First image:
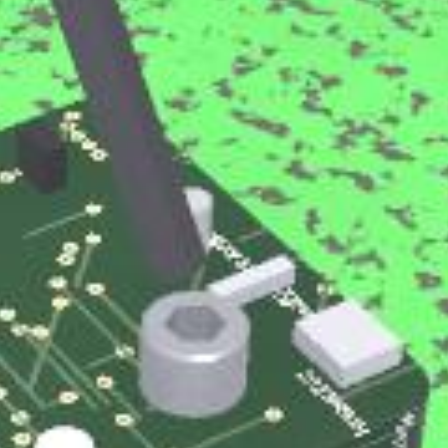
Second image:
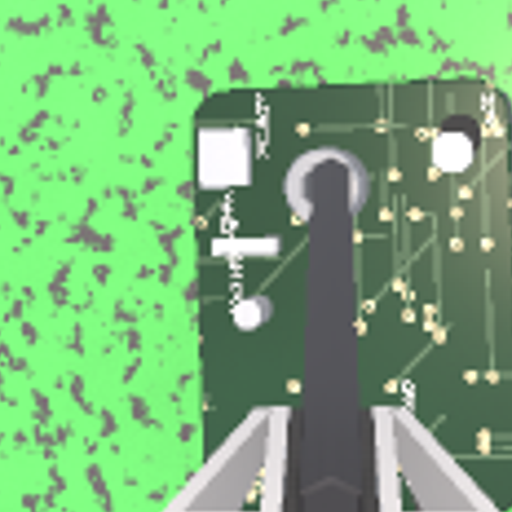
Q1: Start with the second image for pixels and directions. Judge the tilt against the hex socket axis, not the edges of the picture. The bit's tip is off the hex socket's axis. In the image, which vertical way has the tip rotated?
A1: Up
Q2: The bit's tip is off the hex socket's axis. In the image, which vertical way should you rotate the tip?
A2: Down
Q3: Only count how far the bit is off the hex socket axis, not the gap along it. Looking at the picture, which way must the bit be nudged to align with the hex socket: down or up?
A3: Down
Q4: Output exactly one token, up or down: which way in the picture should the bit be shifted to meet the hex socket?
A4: down
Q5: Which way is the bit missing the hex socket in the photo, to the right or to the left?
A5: It's missing it to the right.
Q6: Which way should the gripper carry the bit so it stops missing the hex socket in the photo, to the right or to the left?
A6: It should carry it to the left.
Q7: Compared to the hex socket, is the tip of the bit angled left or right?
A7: Left.
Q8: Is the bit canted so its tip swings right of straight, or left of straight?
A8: Left
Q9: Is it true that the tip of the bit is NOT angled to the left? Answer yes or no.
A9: no
